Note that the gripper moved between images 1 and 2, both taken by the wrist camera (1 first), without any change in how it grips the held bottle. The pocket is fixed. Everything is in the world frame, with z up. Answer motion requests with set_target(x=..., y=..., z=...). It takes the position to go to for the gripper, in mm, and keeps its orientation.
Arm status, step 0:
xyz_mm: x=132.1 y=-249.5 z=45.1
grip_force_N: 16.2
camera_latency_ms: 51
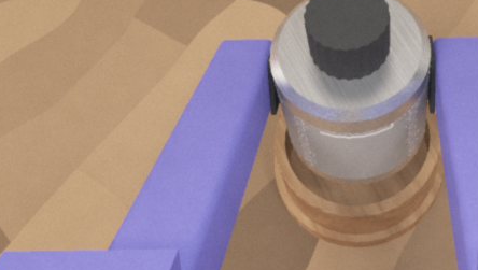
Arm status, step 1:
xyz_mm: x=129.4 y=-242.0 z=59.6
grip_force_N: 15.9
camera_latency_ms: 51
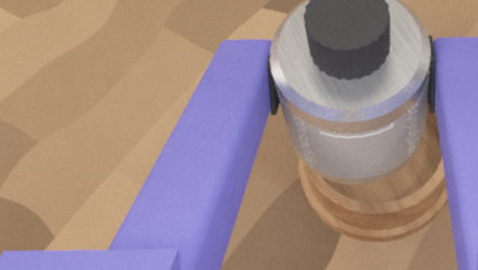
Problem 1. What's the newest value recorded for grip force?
15.9 N
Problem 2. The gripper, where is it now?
x=129.4 y=-242.0 z=59.6
